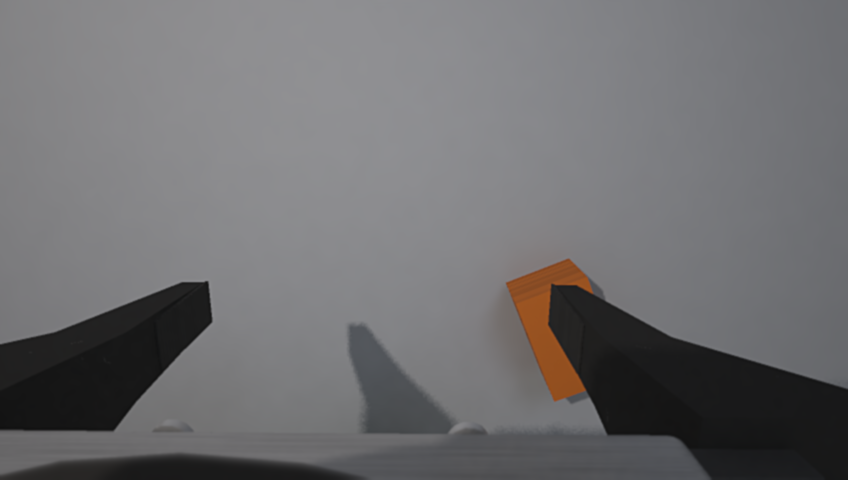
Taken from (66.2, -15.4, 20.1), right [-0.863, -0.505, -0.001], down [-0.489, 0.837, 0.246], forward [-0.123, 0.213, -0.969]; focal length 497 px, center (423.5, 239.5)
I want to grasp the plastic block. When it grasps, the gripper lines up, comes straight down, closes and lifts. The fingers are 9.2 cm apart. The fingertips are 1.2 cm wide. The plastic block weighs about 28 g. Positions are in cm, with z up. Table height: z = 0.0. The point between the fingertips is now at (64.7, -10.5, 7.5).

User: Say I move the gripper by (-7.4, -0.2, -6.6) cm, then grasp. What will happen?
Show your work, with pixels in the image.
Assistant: Open fingertips: (442, 324) and (662, 325)
Their height above the table: 0.9 cm
Way in: clear.
The fingers overlap it by 1.6 cm from their tips.
Width at the pads: 3.4 cm
Once gripped, the pads press on it about 10° from head-on.
Weight: about 28 g
Center of mass: (561, 328), 0.0 cm horizontally from the middle of where it's gripped
The pads can hold that.
Answer: It's held firmly, and lifts cleanly.
